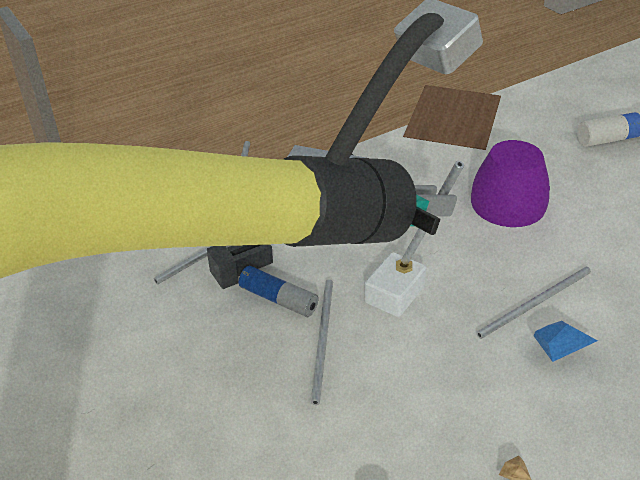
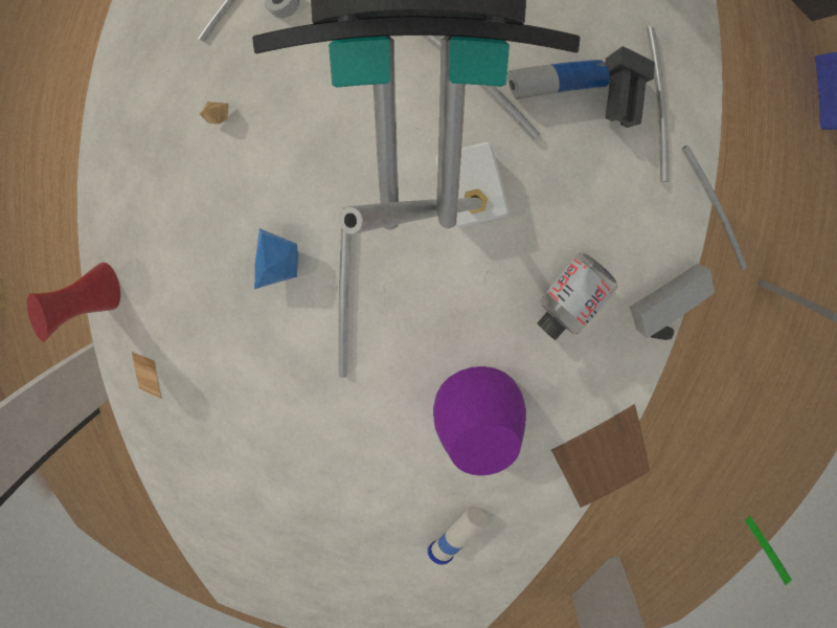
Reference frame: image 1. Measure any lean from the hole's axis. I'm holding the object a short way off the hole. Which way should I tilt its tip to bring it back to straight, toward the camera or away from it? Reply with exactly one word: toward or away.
toward
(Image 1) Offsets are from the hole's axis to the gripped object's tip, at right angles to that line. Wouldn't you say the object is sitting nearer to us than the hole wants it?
No
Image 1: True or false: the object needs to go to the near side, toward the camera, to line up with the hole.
True
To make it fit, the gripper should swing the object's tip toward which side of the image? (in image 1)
Right
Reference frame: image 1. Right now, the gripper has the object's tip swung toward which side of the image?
Left
